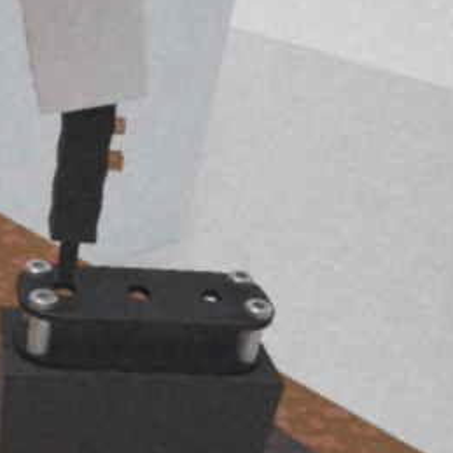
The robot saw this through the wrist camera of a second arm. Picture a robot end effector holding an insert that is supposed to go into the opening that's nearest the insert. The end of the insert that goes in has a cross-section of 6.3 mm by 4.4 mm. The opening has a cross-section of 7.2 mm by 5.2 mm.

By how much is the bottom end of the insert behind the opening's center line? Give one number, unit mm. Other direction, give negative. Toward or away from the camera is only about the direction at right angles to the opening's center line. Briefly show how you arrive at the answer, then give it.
Lower end at (64,280), opening at (64,288)
Gap along the axis ≈ 1.2 mm
Pushed straight in, it lands at (64,284)
Its miss has a component of 3.6 px away from the viewer
Scale that way ≈ 1.96 px/mm
Offset = 3.6 / 1.96 = 1.8 mm
Final answer: 1.8

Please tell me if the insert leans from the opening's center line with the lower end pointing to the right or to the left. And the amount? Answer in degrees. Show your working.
Lower end at (64,280)
30 mm back along its center line: (81,160)
If it were straight, that would be at (80,160)
The difference has a component of 1.5 px to the right
At about 4.53 px/mm, that's 1.5 / 4.53 = 0.3 mm
Its tail end leans asin(0.3 / 30) = 1° that way, so its lower end points to the left
Final answer: 1° left
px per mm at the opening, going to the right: 4.2
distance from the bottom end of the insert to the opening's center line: 1.8 mm
